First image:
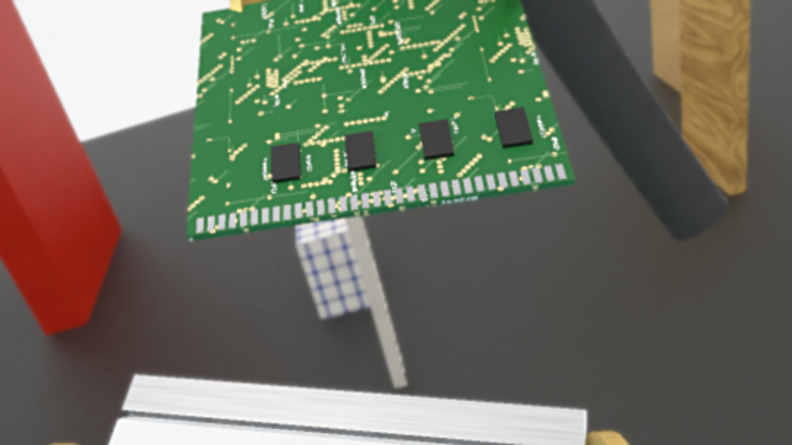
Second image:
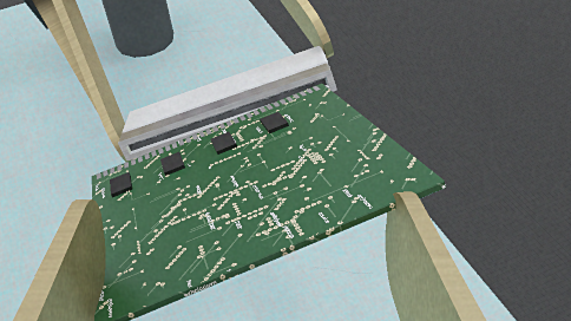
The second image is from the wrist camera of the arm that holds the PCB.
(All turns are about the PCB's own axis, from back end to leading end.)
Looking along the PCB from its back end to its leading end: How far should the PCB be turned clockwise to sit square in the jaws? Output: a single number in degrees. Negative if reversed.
18
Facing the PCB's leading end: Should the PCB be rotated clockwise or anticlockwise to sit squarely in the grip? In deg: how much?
18° anticlockwise
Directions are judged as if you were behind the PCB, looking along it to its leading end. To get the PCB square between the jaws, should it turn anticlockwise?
no
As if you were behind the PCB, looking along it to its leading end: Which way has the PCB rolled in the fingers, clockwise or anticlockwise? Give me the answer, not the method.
anticlockwise
